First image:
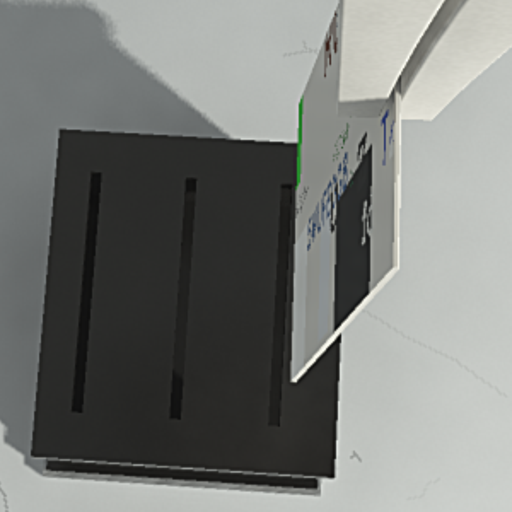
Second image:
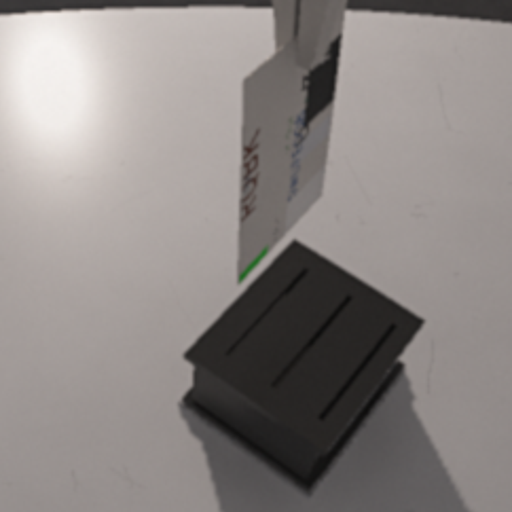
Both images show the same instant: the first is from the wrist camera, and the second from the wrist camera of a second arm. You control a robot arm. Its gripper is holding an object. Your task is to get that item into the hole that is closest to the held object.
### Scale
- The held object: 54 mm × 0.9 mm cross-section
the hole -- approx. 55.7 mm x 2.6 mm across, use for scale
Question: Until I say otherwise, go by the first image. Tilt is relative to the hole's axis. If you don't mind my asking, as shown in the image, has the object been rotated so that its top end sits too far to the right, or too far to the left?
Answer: Its top end sits 2.9° too far to the right.

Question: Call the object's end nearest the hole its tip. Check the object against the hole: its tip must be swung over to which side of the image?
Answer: Right

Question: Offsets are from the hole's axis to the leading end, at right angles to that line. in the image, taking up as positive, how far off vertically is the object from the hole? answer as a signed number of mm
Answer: +2 mm

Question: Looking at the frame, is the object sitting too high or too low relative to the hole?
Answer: Too high

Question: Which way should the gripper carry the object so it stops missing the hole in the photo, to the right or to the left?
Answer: It should carry it to the right.

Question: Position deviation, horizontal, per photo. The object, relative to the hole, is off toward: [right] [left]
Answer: Left
